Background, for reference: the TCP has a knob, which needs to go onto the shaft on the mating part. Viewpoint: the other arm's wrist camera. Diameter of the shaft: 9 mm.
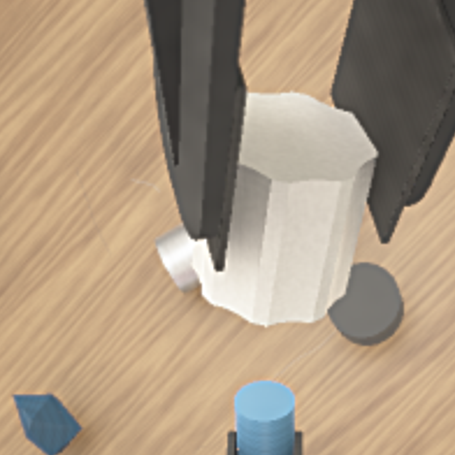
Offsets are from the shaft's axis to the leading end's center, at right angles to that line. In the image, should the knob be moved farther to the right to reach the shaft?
No

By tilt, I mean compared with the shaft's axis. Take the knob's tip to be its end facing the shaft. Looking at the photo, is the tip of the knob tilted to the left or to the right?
To the left.

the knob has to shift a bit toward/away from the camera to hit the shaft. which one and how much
toward, 8 mm

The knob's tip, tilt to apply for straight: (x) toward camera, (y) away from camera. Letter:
x

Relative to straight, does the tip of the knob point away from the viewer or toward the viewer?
away

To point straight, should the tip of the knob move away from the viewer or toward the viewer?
toward
